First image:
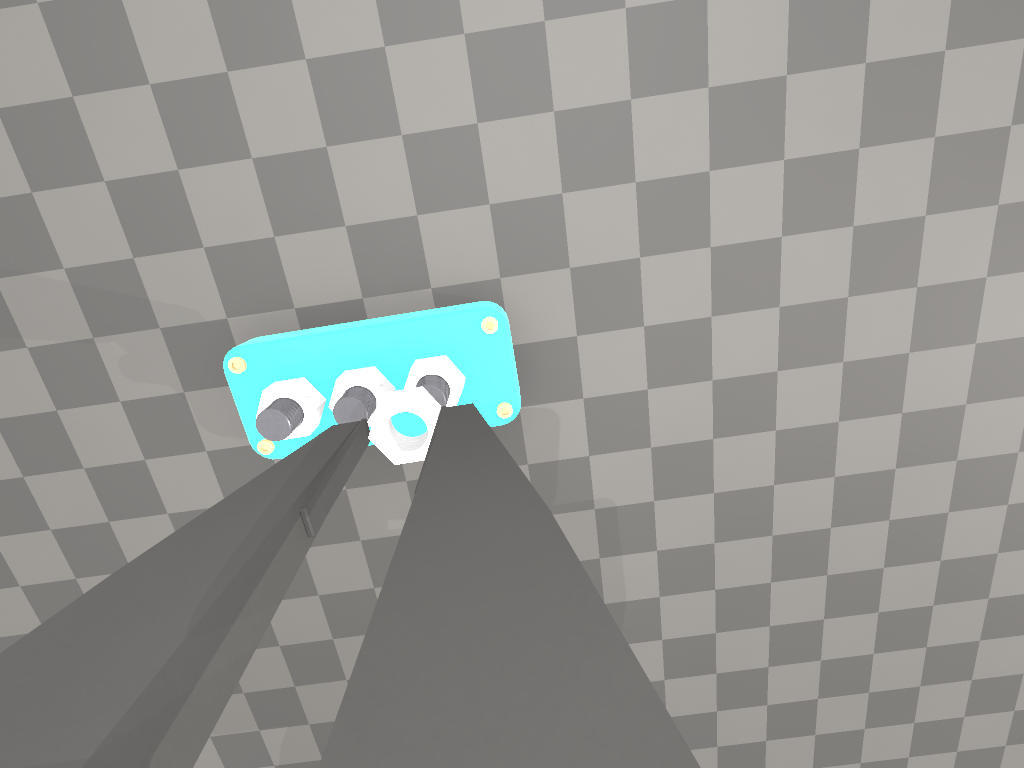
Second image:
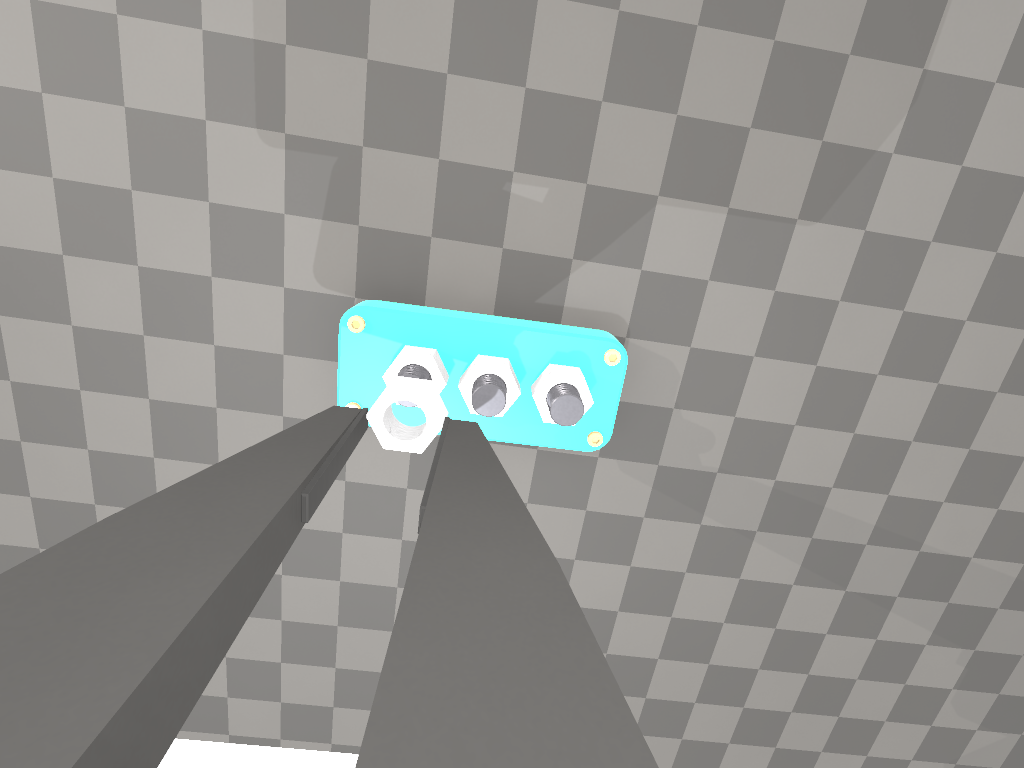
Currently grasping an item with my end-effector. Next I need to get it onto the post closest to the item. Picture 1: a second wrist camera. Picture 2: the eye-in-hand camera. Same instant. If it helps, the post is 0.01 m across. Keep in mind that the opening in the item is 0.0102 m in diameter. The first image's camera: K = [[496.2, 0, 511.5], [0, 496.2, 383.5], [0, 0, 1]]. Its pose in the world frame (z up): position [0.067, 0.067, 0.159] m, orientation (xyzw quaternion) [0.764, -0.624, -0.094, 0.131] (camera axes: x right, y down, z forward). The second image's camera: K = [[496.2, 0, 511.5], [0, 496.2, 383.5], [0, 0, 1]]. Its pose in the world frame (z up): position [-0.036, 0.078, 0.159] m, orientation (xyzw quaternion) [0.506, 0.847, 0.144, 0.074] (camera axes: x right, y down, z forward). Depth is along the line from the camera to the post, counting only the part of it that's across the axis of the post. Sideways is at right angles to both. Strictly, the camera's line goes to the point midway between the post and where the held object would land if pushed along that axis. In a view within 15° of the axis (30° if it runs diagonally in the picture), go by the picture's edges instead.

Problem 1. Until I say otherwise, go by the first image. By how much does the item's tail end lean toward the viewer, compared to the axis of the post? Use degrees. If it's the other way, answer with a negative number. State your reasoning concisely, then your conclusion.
Leading end at x=411, y=418
10 mm back along its center line: x=405, y=434
If it were straight, that would be at x=404, y=434
The difference has a component of 0.6 px toward the viewer
At about 3.88 px/mm, that's 0.6 / 3.88 = 0.2 mm
Its tail end leans asin(0.2 / 10) = 1° that way, so its leading end points away from the viewer
Answer: 1

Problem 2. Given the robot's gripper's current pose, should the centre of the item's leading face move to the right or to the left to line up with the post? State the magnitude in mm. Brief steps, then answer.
Leading end at x=411, y=418, post at x=428, y=402
Gap along the axis ≈ 11.0 mm
Pushed straight on, it lands at x=418, y=403
Its miss has a component of 8.7 px to the left
Scale that way ≈ 3.69 px/mm
Offset = 8.7 / 3.69 = 2.4 mm
Answer: Right, 2.4 mm

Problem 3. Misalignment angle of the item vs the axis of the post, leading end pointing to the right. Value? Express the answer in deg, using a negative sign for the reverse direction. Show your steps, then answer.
Leading end at x=411, y=418
10 mm back along its center line: x=405, y=434
If it were straight, that would be at x=404, y=434
The difference has a component of 1.0 px to the right
At about 4.33 px/mm, that's 1.0 / 4.33 = 0.2 mm
Its tail end leans asin(0.2 / 10) = 1° that way, so its leading end points to the left
Answer: -1

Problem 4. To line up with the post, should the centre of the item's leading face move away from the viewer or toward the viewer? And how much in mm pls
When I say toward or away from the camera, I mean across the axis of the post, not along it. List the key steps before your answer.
The first image: leading end at x=411, y=418, post at x=428, y=402
The second image: leading end at x=411, y=407, post at x=408, y=391
Let g be the gap along the axis, d the offset away from the first image's camera, and s the offset to the right in the first image
s ≈ -2.4 mm
In the first image it looks 5.4 mm out along the axis: 0.38 g + 0.93 d + 0.02 s = 5.4
In the second image it looks 3.3 mm out along the axis: 0.37 g - 0.91 d - 0.18 s = 3.3
Solving: g = 11.1 mm, d = 1.3 mm
Answer: Toward, 1.3 mm
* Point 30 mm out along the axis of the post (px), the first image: x=409, y=450
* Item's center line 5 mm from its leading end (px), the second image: x=407, y=415
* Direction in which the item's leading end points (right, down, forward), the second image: [0.01, -0.32, 0.95]
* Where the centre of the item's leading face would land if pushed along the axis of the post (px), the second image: x=418, y=393

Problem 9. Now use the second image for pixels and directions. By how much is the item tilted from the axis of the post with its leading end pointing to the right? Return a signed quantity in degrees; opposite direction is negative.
1
